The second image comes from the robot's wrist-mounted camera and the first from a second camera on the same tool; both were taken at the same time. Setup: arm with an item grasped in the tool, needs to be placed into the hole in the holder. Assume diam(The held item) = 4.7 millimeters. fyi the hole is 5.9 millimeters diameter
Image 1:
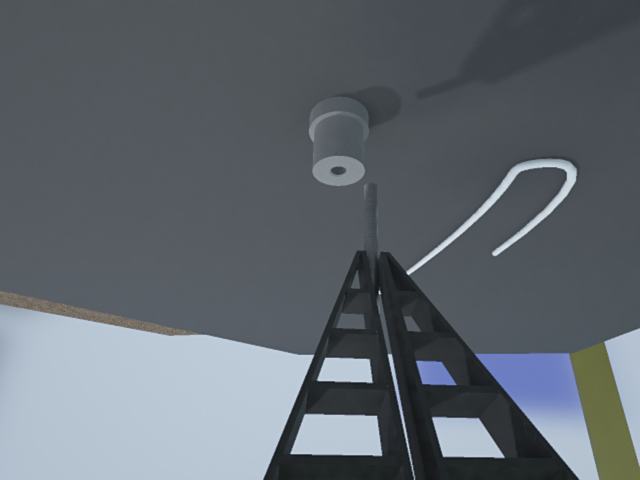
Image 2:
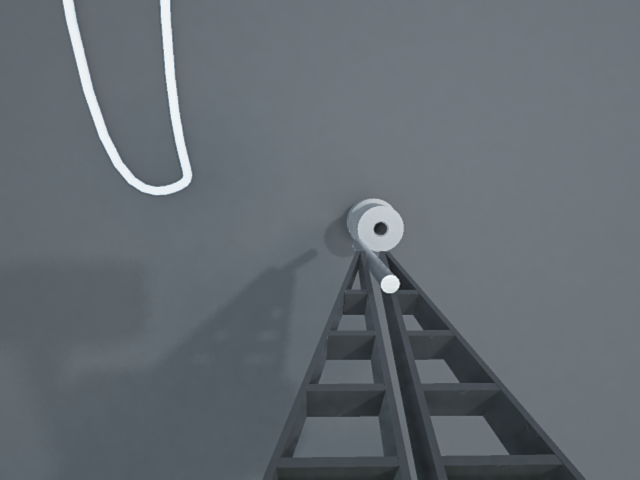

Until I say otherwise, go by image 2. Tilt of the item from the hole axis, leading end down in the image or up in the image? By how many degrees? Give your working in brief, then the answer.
Leading end at [357, 244]
50 mm back along its center line: [386, 279]
If it were straight, that would be at [383, 279]
The difference has a component of 0.2 px down in the image
At about 3.65 px/mm, that's 0.2 / 3.65 = 0.1 mm
Its back end leans asin(0.1 / 50) = 0° that way
So: 0°
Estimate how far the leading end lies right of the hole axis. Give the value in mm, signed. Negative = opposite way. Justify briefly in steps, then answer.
Leading end at [357, 244], hole at [380, 229]
Gap along the axis ≈ 8.7 mm
Pushed straight in, it lands at [355, 240]
Its miss has a component of 25.3 px left
Scale that way ≈ 2.32 px/mm
Offset = 25.3 / 2.32 = 10.9 mm
So: -10.9
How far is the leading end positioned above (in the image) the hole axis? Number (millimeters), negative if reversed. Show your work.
Leading end at [357, 244], hole at [380, 229]
Gap along the axis ≈ 8.7 mm
Pushed straight in, it lands at [355, 240]
Its miss has a component of 11.3 px down in the image
Scale that way ≈ 2.3 px/mm
Offset = 11.3 / 2.3 = 4.9 mm
So: -4.9
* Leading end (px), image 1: [370, 186]
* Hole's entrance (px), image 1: [338, 171]
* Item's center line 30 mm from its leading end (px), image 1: [371, 265]
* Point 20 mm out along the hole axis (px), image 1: [338, 219]
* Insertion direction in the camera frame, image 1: [0.03, -0.92, 0.39]
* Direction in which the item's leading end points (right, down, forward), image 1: [0.05, -0.92, 0.39]
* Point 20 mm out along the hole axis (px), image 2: [391, 236]
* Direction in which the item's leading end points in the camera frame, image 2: [-0.04, -0.18, 0.98]
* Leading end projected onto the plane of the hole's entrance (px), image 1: [369, 166]
